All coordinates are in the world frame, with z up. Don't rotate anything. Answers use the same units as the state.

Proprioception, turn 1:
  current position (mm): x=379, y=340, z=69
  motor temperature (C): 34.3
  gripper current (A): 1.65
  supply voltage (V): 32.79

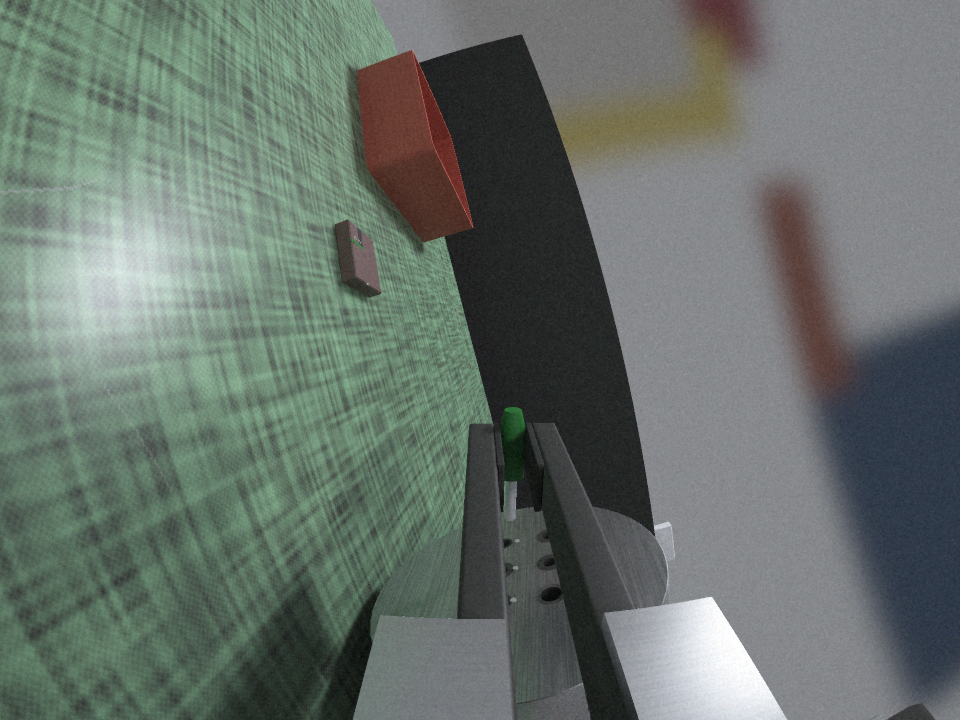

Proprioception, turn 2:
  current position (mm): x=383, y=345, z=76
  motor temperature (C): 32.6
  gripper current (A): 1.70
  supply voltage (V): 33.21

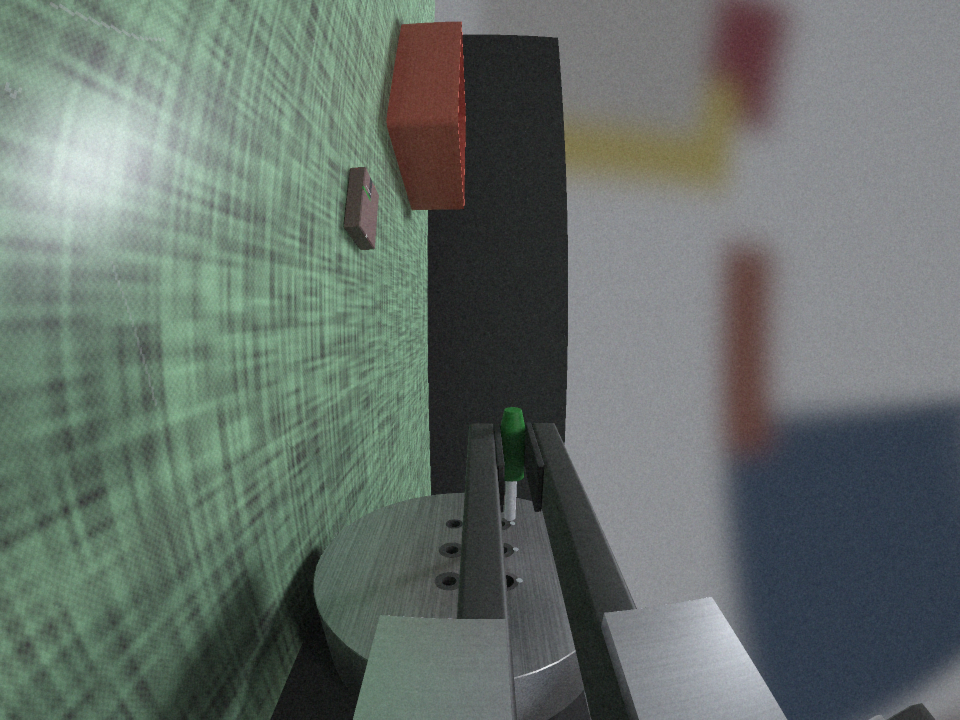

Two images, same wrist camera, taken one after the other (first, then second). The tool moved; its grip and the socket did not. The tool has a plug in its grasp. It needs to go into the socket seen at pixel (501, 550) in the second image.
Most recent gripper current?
1.70 A
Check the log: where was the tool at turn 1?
x=379, y=340, z=69
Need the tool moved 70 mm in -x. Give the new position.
x=313, y=345, z=76
